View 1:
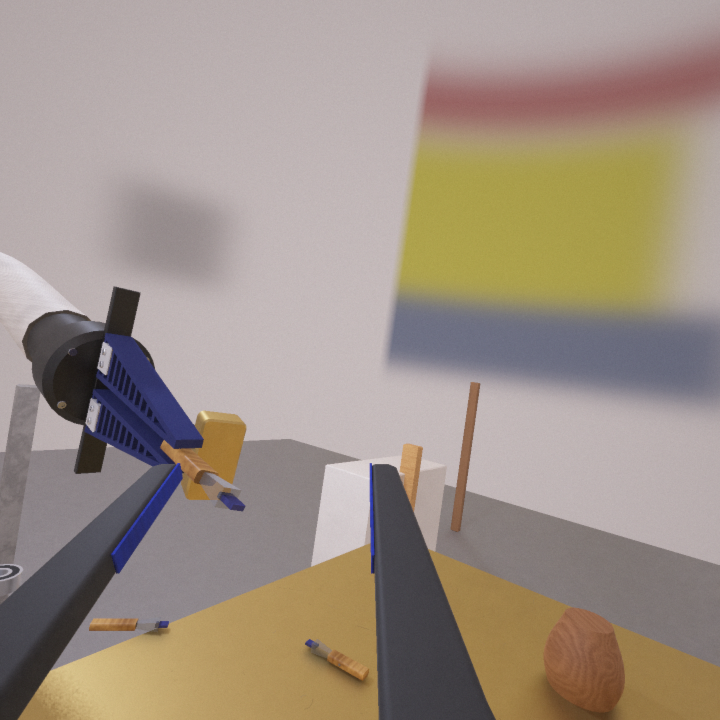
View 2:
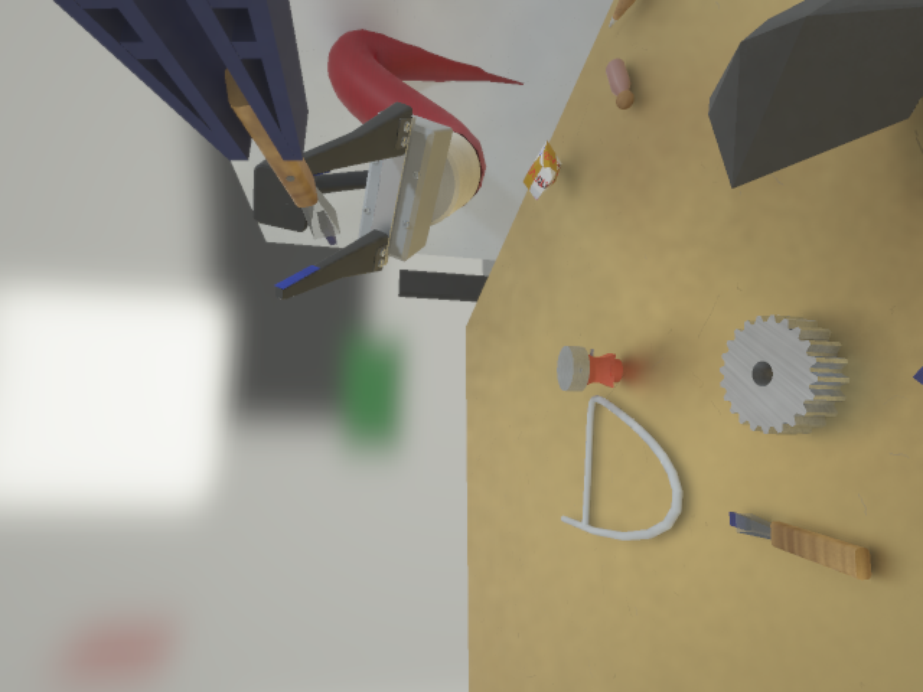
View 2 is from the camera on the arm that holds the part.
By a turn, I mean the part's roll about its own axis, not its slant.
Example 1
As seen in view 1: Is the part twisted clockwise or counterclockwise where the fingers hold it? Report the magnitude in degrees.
Clockwise, 15°
